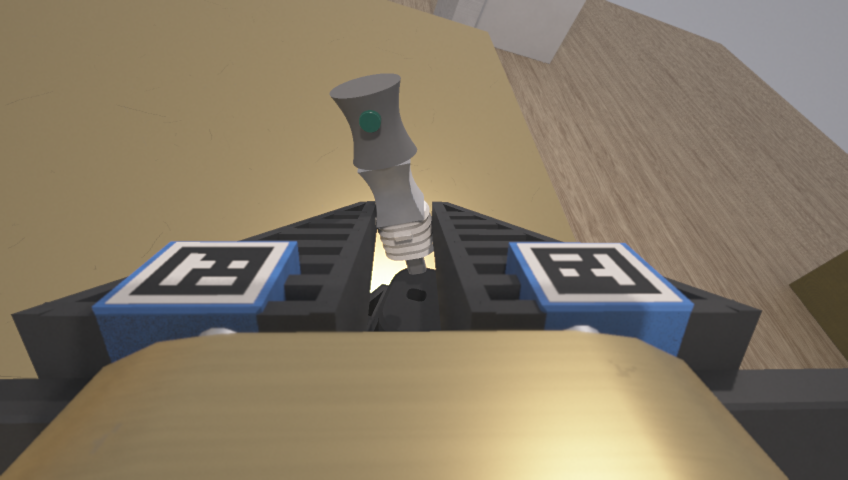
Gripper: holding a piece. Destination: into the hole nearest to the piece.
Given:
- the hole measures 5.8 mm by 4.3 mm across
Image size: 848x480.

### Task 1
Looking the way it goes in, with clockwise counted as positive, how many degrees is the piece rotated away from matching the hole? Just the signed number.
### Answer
-17
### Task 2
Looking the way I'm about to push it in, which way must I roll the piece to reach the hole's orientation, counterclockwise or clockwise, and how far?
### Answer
Clockwise, 17°.
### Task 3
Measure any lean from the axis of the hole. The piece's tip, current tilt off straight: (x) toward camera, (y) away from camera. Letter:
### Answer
x
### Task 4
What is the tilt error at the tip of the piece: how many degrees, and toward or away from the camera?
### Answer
3° toward the camera
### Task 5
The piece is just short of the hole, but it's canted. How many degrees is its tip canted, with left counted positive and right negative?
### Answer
-14°
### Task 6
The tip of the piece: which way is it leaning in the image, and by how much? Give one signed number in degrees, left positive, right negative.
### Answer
-14°
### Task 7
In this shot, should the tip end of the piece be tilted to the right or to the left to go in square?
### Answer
It should be tilted to the left.
